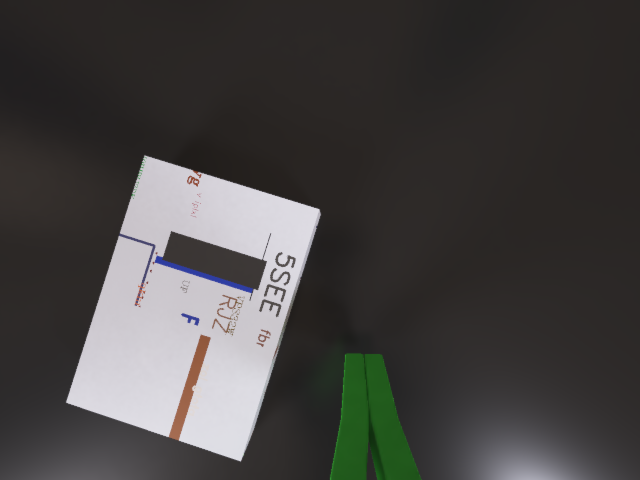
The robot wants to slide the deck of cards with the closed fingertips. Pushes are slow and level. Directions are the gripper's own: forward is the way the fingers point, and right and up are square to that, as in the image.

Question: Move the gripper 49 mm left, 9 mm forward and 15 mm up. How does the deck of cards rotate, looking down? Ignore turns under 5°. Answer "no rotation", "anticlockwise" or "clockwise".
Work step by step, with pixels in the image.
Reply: The push goes from [362, 364] to [233, 315].
In the image, it goes mostly left.
The center of mass is at [201, 302].
The push's line passes through the center of mass.
Pushing left, through the center of mass, slides it with almost no turn.
Answer: no rotation

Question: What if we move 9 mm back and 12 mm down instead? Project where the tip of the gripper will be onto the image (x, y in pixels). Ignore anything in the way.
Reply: [362, 406]

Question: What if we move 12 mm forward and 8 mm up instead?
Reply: [361, 326]

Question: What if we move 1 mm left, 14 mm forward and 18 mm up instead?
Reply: [360, 302]

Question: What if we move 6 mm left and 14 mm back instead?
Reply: [348, 398]
